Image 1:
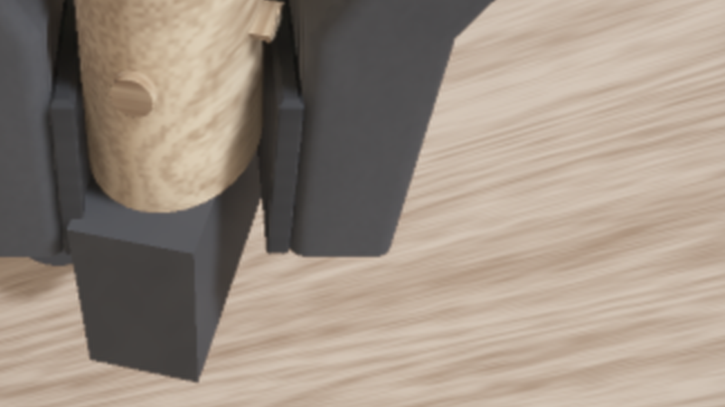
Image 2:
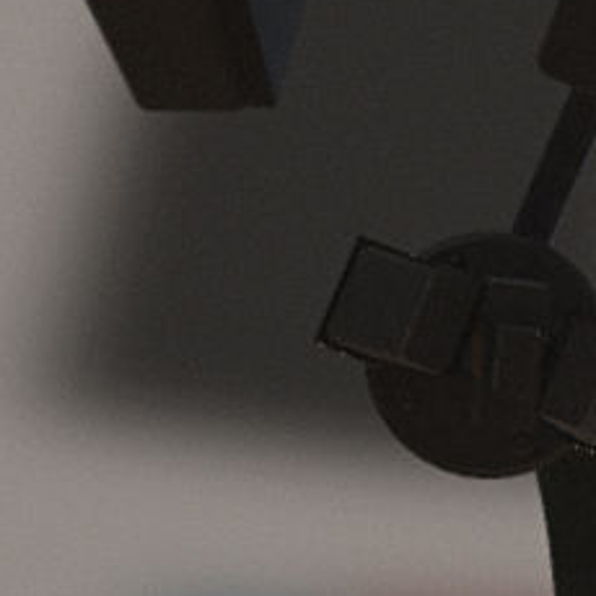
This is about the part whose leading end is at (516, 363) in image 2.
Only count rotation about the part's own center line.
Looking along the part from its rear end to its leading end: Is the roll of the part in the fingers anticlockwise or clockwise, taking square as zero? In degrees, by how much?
clockwise, 16°
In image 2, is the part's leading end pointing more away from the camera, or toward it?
toward
